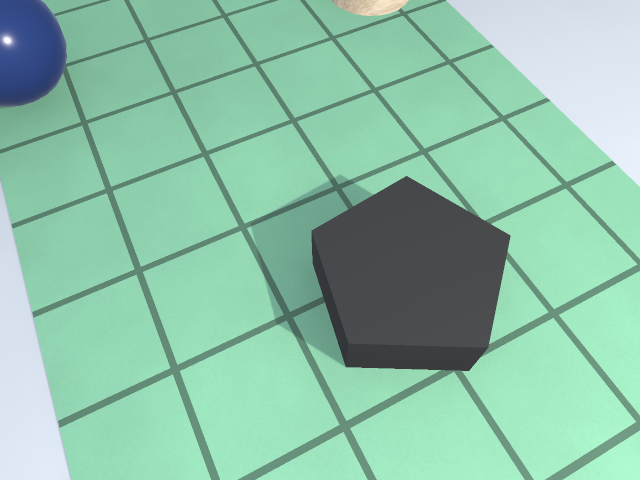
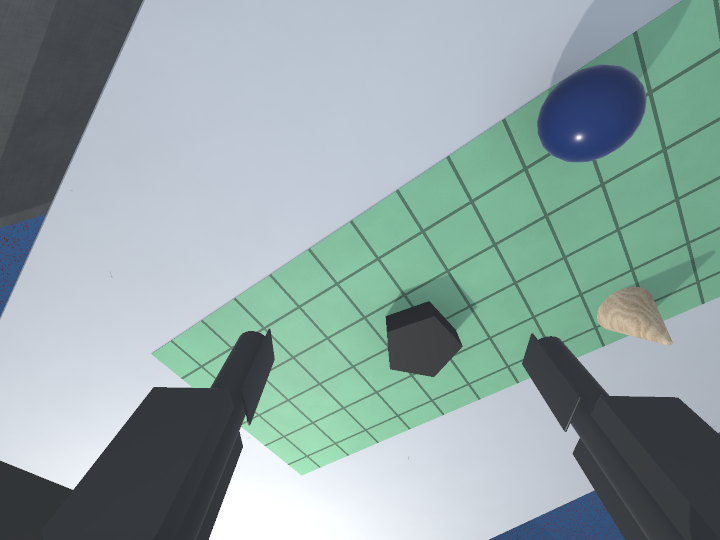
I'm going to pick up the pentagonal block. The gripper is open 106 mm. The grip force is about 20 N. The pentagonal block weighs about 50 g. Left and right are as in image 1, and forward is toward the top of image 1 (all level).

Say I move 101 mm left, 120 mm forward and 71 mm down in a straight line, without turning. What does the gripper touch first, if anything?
Nothing
